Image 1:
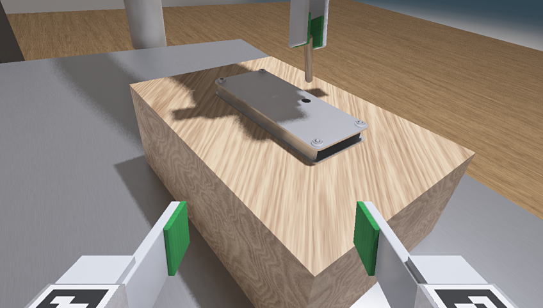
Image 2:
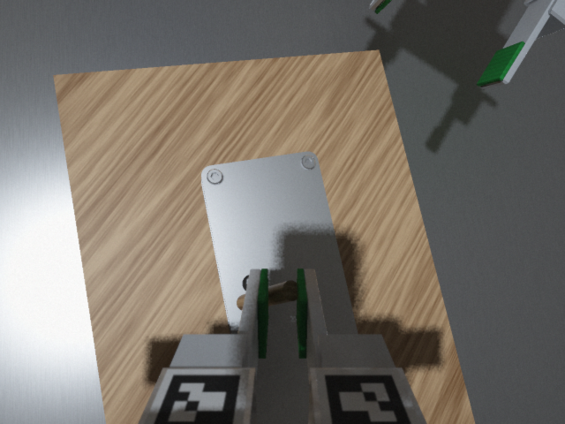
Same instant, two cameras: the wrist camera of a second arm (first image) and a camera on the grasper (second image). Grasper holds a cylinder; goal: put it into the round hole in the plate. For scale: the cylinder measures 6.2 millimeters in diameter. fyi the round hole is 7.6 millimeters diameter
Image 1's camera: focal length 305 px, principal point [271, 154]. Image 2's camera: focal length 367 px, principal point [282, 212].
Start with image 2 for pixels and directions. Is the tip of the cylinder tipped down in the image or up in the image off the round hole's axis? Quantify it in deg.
10 degrees down
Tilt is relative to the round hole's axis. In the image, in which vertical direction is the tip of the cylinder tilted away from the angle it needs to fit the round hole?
Down
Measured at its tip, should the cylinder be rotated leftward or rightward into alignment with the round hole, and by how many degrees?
Rightward, 16°
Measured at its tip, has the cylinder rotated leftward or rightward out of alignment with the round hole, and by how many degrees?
Leftward, 16°
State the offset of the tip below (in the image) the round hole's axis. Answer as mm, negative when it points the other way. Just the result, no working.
7.2
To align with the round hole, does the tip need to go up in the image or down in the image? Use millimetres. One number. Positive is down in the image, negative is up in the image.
-7.2
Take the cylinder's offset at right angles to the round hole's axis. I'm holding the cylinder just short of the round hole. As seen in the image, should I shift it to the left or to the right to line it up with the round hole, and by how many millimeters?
To the right, 5.3 mm
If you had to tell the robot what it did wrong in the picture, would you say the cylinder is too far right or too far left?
I'd say it's too far left.
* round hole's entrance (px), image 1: [306, 100]
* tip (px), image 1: [308, 81]
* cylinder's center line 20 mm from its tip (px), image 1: [308, 60]
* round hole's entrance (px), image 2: [251, 283]
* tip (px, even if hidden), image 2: [241, 303]
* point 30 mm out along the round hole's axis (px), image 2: [262, 286]
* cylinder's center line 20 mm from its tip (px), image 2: [263, 297]
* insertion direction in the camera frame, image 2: [-0.22, 0.16, 0.96]
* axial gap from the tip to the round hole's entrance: 12.0 mm
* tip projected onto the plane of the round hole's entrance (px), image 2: [238, 301]
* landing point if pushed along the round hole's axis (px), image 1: [306, 95]
